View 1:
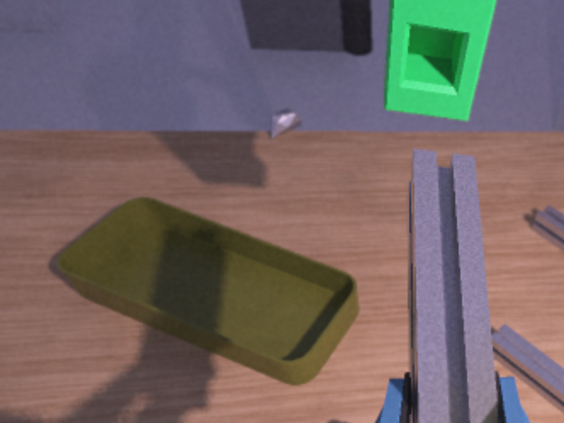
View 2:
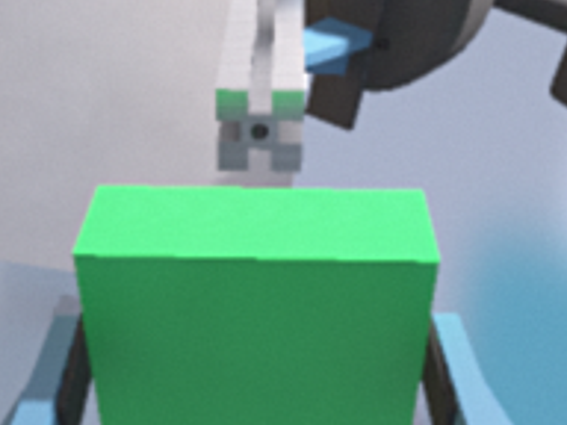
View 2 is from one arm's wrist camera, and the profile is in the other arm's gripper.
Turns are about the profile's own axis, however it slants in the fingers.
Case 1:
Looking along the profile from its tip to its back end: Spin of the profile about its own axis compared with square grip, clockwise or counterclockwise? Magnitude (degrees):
11 degrees counterclockwise
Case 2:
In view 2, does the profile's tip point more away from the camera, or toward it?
Toward
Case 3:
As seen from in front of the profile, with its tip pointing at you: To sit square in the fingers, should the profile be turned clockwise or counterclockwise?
Clockwise
